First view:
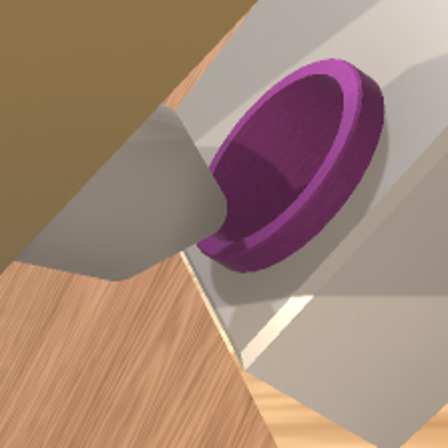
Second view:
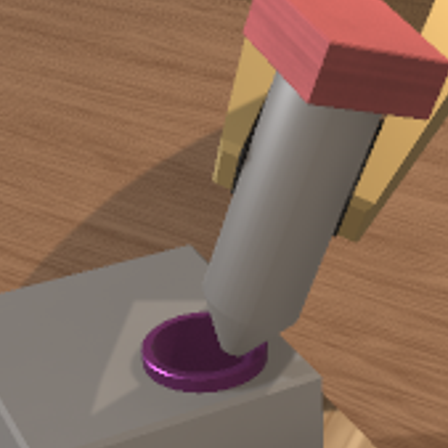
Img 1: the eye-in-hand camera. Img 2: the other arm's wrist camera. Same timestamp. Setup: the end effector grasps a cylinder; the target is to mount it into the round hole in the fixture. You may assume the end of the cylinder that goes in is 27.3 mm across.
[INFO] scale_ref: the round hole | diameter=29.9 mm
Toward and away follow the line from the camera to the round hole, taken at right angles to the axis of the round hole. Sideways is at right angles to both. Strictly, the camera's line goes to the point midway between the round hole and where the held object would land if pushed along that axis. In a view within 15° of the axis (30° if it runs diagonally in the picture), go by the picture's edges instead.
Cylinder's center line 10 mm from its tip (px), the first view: [160, 200]
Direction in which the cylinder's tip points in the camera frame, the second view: [-0.34, 0.76, 0.56]
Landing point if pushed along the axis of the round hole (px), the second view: [233, 358]
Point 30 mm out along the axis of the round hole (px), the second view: [196, 248]
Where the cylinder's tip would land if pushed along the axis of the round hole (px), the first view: [227, 223]
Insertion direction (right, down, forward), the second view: [0.01, 0.80, 0.60]
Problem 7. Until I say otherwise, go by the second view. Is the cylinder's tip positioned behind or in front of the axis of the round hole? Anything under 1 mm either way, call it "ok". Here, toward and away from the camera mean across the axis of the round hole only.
In front
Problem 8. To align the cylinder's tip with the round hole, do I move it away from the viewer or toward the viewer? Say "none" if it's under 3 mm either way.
Away
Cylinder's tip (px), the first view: [210, 213]
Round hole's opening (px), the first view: [268, 158]
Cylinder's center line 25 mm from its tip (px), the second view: [261, 272]
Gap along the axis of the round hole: 3.5 mm
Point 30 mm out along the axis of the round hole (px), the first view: [114, 57]
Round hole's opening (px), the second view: [204, 343]
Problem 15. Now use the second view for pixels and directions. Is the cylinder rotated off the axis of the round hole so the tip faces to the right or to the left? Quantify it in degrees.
Left, 21°
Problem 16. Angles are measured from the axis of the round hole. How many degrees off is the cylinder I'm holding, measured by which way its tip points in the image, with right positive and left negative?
-21°
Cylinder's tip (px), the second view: [233, 347]
